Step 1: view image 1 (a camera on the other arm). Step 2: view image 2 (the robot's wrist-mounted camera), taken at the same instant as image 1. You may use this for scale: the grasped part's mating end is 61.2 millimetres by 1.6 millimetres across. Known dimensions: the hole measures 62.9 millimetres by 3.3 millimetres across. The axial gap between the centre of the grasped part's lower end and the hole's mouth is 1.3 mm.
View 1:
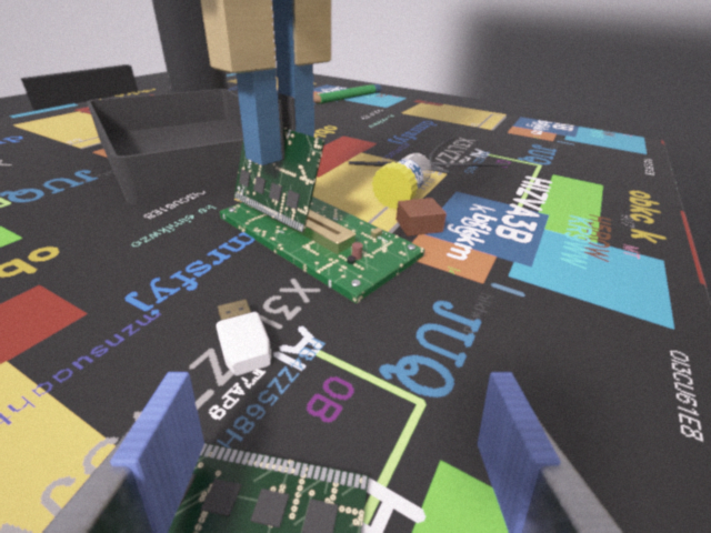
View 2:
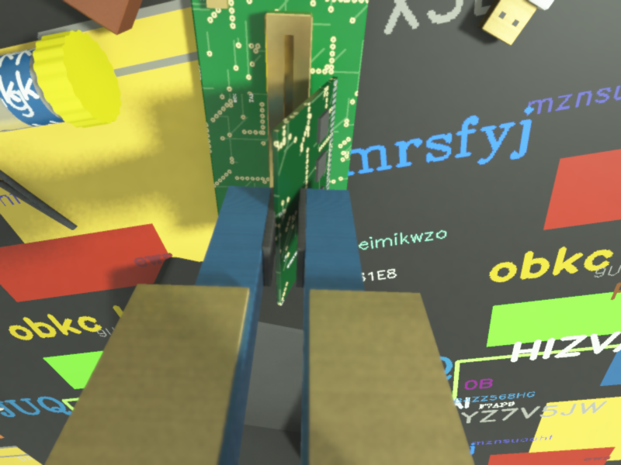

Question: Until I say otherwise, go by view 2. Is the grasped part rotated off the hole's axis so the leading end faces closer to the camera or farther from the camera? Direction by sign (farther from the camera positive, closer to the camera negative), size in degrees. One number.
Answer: -1
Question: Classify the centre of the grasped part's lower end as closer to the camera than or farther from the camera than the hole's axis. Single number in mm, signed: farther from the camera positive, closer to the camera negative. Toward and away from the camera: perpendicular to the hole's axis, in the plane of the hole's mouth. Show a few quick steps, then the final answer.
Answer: View 2: leading end at (329, 161), hole at (287, 132)
View 1: leading end at (266, 213), hole at (299, 213)
Let g be the gap along the axis, d the offset away from view 2's camera, and s the offset to the right in view 2
s ≈ 15.2 mm
In view 2 it looks 8.3 mm out along the axis: 0.38 g + 0.92 d - 0.13 s = 8.3
In view 1 it looks 0.1 mm out along the axis: 0.88 g + 0.35 d - 0.31 s = 0.1
Solving: g = 1.2 mm, d = 10.7 mm
Final answer: 10.7
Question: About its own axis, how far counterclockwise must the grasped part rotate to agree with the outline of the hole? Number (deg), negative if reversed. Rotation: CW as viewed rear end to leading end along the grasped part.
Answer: 0
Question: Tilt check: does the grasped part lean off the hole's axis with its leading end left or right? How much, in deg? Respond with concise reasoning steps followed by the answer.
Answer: Leading end at (329, 161)
30 mm back along its center line: (299, 202)
If it were straight, that would be at (332, 204)
The difference has a component of 33.4 px left
At about 3.19 px/mm, that's 33.4 / 3.19 = 10.5 mm
Its rear end leans asin(10.5 / 30) = 20° that way, so its leading end points right
Final answer: 20° right
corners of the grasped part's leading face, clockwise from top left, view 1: (234, 198), (237, 198), (303, 232), (301, 232)
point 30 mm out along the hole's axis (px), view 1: (297, 162)
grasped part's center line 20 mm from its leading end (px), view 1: (273, 178)
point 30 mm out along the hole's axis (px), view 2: (283, 171)
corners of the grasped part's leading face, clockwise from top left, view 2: (332, 79), (337, 80), (326, 224), (322, 224)
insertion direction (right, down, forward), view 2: [0.01, -0.61, 0.79]
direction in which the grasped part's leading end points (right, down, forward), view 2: [0.36, -0.58, 0.73]
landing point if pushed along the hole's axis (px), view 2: (328, 160)
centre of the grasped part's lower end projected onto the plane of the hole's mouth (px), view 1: (266, 216)
